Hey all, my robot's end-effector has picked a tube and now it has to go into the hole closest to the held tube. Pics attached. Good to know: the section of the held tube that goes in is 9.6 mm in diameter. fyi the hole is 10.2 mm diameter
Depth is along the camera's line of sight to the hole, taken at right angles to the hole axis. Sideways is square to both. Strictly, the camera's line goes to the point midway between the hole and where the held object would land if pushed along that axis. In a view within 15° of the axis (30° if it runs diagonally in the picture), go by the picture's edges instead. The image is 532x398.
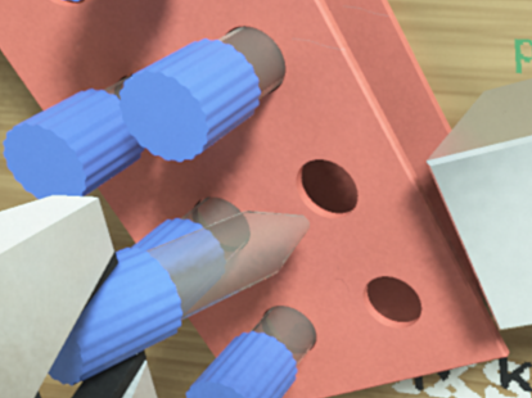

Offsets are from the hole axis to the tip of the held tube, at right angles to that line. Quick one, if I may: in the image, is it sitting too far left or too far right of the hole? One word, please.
right
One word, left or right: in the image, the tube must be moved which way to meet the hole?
left
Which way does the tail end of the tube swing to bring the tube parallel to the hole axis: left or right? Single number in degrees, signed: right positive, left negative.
17
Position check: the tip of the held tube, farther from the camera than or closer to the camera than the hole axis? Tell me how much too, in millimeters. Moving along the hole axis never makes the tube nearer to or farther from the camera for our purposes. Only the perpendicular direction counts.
Farther, 0.2 mm
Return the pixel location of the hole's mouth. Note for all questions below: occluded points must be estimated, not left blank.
(327, 189)
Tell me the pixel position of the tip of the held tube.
(303, 222)
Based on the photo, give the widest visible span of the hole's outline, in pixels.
68 px
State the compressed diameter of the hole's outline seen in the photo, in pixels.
52 px
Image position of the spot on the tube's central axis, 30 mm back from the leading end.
(119, 305)
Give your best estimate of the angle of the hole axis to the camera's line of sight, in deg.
38 deg
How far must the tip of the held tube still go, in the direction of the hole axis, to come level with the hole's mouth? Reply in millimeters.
9.3 mm
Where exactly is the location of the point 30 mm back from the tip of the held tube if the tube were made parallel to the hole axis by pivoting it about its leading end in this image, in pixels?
(186, 343)
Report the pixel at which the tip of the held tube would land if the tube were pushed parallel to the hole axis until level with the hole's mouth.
(331, 194)
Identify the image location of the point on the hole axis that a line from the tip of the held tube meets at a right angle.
(299, 217)
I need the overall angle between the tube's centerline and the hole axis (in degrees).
19 deg
